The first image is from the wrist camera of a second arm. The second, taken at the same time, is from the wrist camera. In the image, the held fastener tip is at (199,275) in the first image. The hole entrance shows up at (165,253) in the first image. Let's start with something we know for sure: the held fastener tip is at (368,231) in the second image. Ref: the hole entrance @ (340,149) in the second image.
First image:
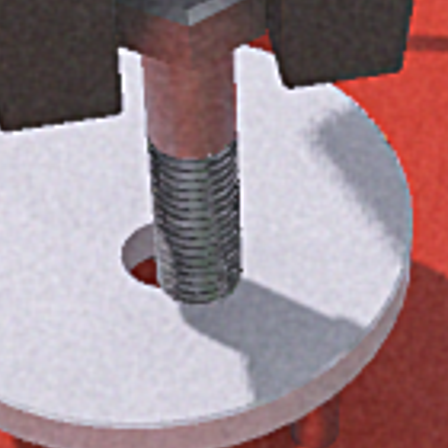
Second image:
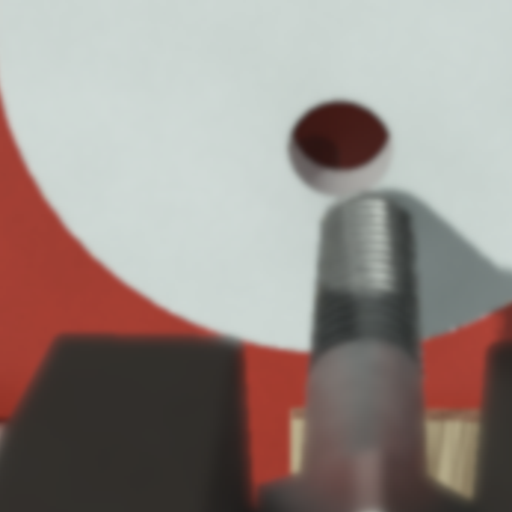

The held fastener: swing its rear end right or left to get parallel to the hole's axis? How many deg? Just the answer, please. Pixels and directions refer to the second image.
right, 1°
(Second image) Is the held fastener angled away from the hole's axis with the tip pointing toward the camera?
yes
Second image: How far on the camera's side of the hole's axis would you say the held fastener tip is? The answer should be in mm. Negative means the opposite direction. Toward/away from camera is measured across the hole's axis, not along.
-5.7
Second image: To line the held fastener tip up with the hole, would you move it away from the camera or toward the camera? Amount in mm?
toward, 5.7 mm
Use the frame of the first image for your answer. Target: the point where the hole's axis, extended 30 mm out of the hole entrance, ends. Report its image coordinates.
(154,18)
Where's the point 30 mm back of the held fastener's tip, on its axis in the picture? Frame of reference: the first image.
(187,45)
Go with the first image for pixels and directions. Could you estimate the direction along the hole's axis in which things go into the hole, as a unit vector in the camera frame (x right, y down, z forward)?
[-0.03, 0.71, 0.70]
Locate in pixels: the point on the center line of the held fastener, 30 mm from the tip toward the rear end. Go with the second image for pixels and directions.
(363,489)
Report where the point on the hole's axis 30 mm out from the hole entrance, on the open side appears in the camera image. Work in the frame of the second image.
(334,371)
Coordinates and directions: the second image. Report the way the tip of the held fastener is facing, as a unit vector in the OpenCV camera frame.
[-0.02, -0.60, 0.80]
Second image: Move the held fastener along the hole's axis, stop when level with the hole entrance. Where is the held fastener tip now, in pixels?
(367,214)
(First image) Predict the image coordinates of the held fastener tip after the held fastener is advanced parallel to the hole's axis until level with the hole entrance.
(200,295)
